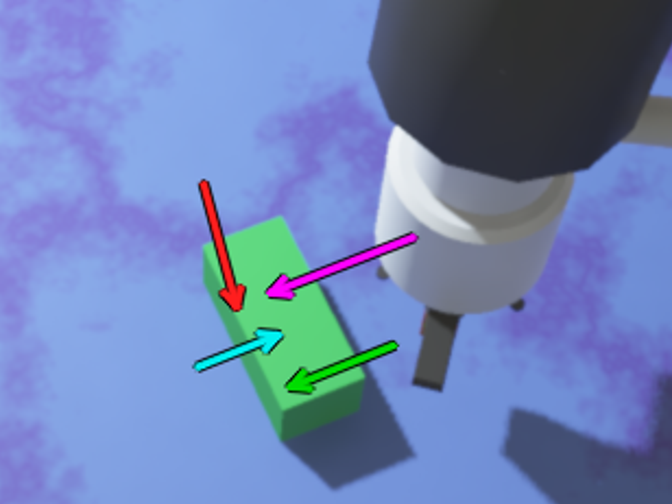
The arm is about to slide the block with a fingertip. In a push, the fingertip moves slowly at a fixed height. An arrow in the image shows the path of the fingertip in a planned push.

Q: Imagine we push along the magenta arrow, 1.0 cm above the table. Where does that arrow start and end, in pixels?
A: From (413, 237) to (271, 292)

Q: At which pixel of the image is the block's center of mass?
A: (280, 328)

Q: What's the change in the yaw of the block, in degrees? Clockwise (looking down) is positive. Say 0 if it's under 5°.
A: -30
